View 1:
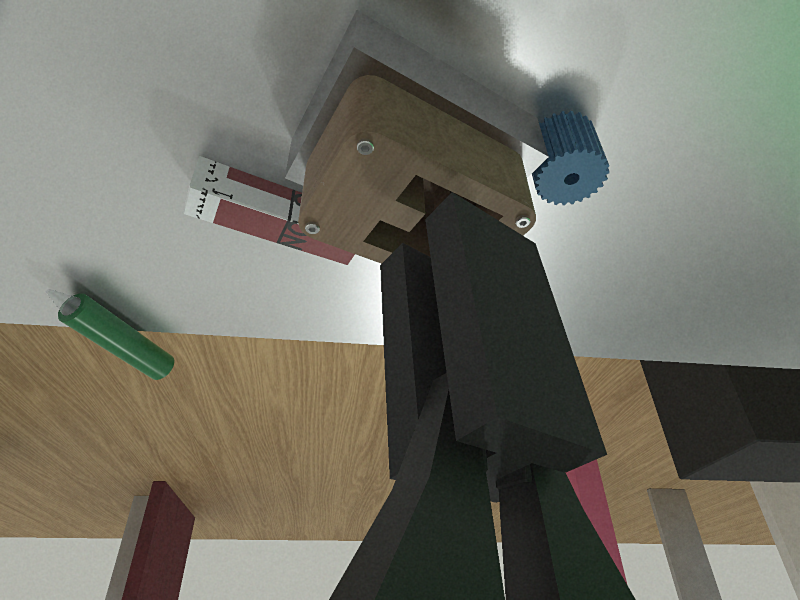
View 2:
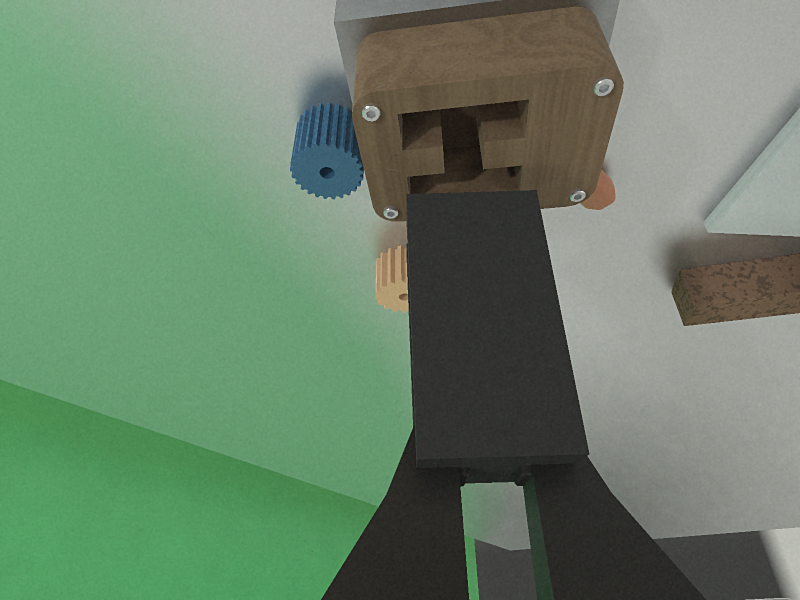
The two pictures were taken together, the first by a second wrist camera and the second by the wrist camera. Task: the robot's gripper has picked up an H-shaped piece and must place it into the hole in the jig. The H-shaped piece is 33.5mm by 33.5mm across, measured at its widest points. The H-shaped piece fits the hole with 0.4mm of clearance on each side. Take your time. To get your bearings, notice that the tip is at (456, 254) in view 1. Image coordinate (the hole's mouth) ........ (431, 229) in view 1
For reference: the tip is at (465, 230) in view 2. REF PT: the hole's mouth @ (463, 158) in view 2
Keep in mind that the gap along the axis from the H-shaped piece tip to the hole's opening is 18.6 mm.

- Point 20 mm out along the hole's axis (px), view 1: (434, 275)
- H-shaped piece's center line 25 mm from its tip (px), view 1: (469, 318)
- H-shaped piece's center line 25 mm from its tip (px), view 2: (473, 308)
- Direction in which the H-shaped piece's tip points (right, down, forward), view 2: [-0.03, -0.88, 0.47]
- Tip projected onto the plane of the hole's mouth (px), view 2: (460, 185)
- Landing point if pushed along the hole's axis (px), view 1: (452, 211)
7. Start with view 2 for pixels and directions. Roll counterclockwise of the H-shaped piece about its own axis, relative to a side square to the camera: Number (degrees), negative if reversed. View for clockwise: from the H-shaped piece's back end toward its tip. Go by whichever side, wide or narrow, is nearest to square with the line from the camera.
-9.3
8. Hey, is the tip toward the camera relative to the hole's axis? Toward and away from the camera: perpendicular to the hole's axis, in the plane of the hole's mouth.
No
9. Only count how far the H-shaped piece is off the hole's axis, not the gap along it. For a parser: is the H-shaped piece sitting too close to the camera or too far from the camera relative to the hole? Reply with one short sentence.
It is too far from the camera.
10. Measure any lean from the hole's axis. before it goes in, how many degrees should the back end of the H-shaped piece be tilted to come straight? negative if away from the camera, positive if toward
+5.4°
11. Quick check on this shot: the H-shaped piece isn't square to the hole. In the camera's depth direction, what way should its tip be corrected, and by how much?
Away from the camera, 5.4°
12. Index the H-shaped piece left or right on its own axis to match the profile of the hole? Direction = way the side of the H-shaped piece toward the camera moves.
Left
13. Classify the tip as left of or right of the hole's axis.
Left
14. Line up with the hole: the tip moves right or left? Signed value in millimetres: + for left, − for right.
-1.8
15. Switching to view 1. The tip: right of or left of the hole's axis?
Right
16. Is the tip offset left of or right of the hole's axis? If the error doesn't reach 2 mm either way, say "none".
Right
